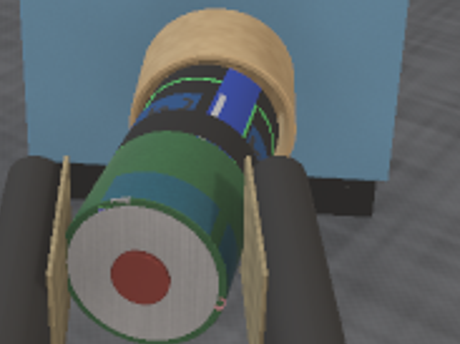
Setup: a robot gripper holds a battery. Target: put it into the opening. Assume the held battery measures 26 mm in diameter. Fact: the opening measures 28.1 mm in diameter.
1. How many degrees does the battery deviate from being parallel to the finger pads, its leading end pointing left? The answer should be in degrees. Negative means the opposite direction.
-15
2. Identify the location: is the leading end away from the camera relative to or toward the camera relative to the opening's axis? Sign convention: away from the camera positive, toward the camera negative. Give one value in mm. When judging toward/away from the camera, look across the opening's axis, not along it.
-2
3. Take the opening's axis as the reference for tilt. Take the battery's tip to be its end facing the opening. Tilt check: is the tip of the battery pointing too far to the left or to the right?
right
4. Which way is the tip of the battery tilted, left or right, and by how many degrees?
Right, 9 degrees
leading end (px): (212, 125)
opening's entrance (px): (212, 129)
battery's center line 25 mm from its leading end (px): (181, 190)
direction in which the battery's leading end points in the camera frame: [0.26, -0.36, 0.90]
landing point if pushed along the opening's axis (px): (212, 119)
